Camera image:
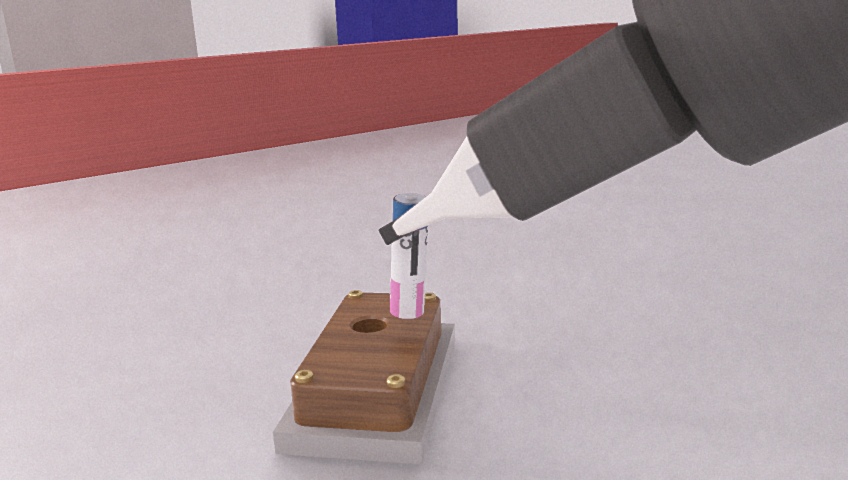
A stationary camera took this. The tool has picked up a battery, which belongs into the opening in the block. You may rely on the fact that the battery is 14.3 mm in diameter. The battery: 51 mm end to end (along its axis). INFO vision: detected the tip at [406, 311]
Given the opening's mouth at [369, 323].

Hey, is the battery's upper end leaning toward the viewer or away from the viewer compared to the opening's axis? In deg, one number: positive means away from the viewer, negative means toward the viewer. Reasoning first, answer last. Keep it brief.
Tip at [406, 311]
50 mm back along its center line: [411, 198]
If it were straight, that would be at [401, 196]
The difference has a component of 1.9 px toward the viewer
At about 0.69 px/mm, that's 1.9 / 0.69 = 2.8 mm
Its upper end leans asin(2.8 / 50) = 3° that way, so its tip points away from the viewer
Answer: -3
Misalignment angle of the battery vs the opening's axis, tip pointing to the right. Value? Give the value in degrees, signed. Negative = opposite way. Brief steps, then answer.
Tip at [406, 311]
50 mm back along its center line: [411, 198]
If it were straight, that would be at [401, 196]
The difference has a component of 9.7 px to the right
At about 2.53 px/mm, that's 9.7 / 2.53 = 3.8 mm
Its upper end leans asin(3.8 / 50) = 4° that way, so its tip points to the left
Answer: -4
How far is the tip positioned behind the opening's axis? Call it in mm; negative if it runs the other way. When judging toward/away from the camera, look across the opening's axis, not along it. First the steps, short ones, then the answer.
Tip at [406, 311], opening at [369, 323]
Gap along the axis ≈ 8.7 mm
Pushed straight in, it lands at [407, 330]
Its miss has a component of 8.9 px toward the viewer
Scale that way ≈ 1.02 px/mm
Offset = 8.9 / 1.02 = 8.7 mm
Answer: -8.7
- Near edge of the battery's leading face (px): [407, 319]
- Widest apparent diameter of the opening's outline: 34 px
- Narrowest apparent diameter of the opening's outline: 15 px
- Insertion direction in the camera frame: [0.04, 0.94, 0.33]
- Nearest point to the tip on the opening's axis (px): [368, 305]
